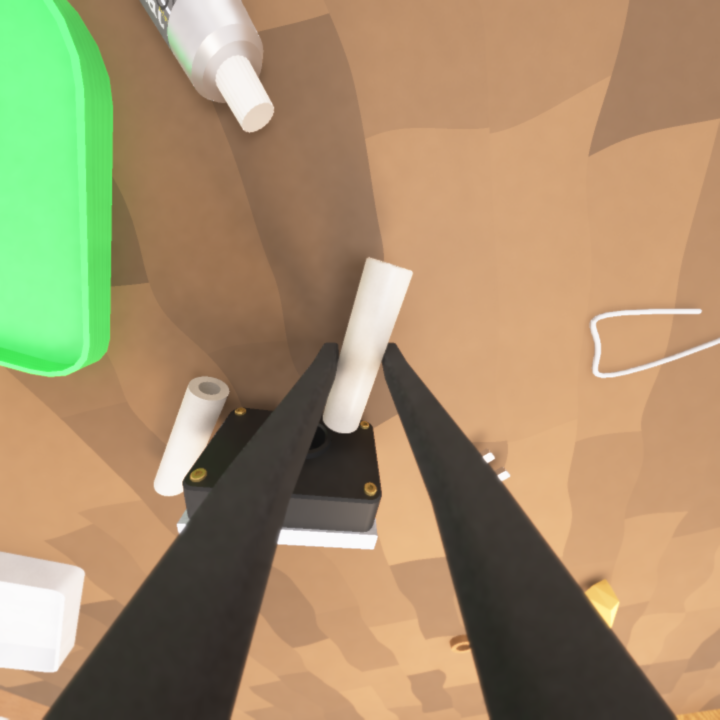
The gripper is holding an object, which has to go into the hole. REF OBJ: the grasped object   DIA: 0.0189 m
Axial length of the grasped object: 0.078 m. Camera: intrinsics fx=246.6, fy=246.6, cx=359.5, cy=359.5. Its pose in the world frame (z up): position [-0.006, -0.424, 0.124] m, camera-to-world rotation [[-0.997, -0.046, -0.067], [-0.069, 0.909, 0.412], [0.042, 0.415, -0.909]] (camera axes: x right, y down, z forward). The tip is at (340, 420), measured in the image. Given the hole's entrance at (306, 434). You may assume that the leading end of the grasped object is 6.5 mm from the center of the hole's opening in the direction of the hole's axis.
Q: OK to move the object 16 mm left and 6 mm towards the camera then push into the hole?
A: No. Tilt the object's back end 6.5° left, pivoting on its tip. Then make that move, and guide it straight in.

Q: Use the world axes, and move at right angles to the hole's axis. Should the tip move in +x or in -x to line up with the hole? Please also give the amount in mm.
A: 16 mm +x

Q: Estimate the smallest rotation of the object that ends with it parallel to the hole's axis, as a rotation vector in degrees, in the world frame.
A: [0, 0, 6]

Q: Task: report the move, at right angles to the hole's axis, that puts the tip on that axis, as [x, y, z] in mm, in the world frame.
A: [16.2, -1.6, 5.6]

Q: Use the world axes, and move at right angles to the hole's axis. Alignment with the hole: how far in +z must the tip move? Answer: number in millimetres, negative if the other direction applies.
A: 6

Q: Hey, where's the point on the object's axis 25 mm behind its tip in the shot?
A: (353, 379)

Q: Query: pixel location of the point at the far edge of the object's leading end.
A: (341, 409)

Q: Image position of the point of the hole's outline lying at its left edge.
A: (286, 432)

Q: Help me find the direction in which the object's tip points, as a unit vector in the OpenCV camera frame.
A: [-0.28, 0.88, 0.40]

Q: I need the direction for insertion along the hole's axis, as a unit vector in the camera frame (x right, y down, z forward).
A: [-0.17, 0.90, 0.40]

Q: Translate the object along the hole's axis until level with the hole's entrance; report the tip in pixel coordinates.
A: (339, 429)

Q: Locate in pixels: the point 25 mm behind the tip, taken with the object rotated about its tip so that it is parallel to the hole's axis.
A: (347, 377)

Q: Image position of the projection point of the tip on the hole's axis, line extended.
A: (307, 423)
